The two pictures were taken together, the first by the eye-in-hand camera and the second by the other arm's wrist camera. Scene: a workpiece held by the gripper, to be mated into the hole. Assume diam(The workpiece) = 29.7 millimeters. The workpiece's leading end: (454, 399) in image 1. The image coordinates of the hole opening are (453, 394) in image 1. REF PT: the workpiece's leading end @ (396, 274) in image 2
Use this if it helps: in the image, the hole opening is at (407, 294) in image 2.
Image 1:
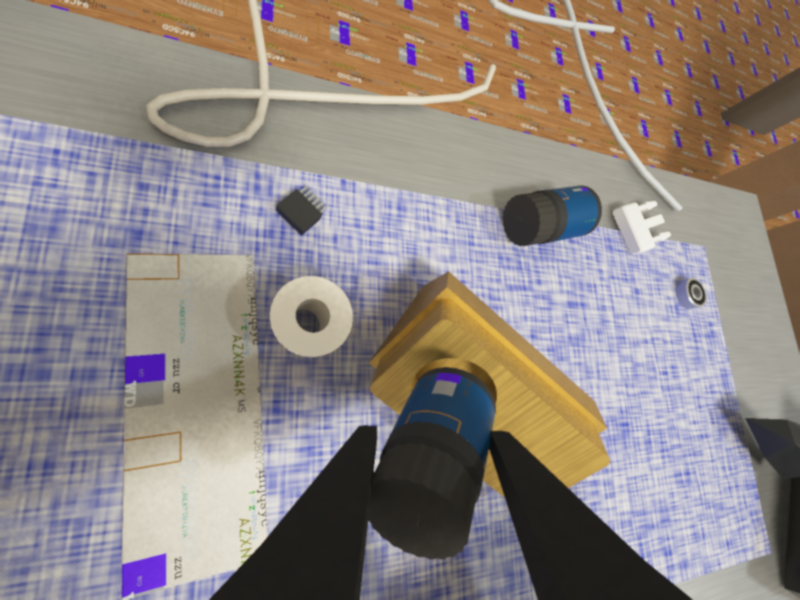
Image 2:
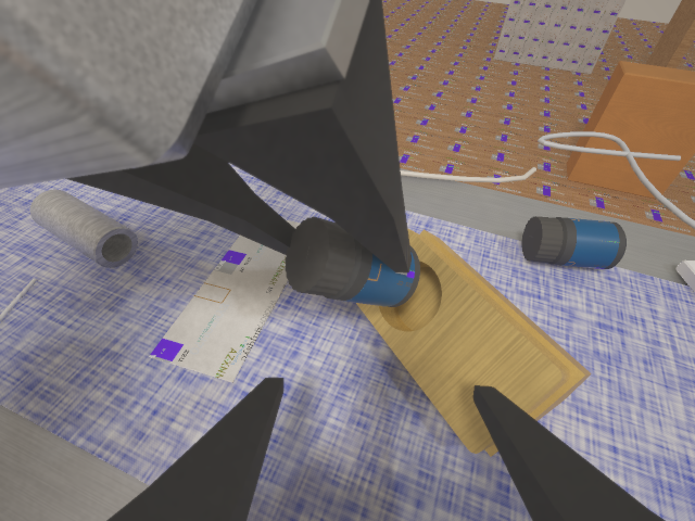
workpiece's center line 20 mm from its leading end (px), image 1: (441, 438)
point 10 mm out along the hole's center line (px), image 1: (452, 411)
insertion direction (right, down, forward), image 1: [0.15, -0.41, 0.90]
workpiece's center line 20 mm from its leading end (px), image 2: (364, 267)
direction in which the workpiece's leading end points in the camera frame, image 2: [0.75, 0.17, 0.63]
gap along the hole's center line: 12.3 mm
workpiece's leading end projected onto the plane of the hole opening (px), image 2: (410, 279)
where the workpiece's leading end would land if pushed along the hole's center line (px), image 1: (455, 379)
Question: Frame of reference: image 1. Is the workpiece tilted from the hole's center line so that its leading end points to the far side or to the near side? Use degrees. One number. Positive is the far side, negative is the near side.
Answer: -1
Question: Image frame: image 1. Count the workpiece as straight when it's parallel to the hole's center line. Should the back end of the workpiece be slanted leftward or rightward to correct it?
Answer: It should be slanted rightward.
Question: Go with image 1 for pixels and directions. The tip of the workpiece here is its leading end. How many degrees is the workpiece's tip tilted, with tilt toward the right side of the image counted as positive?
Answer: 11°
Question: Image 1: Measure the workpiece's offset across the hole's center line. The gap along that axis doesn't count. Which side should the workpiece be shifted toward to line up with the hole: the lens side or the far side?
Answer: the far side
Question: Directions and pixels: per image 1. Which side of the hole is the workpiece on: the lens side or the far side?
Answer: the lens side
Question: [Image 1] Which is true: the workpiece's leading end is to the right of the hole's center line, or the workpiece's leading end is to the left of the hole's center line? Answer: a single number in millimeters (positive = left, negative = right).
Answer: -0.6
